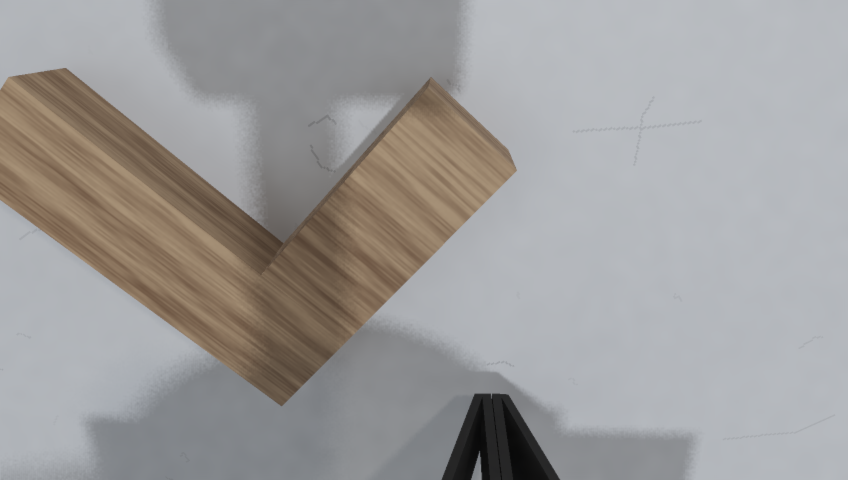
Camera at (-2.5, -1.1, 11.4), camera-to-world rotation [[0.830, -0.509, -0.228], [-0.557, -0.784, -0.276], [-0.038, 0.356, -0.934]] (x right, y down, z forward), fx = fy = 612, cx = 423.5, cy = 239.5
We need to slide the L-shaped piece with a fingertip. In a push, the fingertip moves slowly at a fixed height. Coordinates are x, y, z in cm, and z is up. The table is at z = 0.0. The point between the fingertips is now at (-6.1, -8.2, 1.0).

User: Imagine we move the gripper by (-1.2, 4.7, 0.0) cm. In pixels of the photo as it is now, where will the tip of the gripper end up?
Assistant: (303, 274)

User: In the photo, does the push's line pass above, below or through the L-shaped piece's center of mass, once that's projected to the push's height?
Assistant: Through it

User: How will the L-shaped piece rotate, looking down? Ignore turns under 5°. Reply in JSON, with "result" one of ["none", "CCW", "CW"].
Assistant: {"result": "none"}

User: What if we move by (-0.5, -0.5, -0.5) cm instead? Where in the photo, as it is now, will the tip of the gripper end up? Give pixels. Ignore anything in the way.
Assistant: (481, 435)
